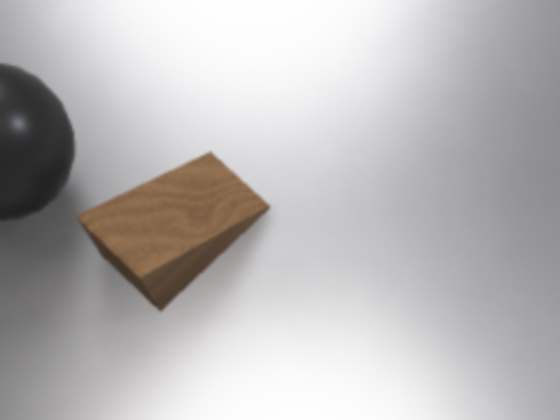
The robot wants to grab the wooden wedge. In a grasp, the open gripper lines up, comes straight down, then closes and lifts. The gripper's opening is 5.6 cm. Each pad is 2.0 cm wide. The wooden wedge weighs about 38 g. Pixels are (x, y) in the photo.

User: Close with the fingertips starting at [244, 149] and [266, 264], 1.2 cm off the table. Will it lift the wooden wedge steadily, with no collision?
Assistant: No.
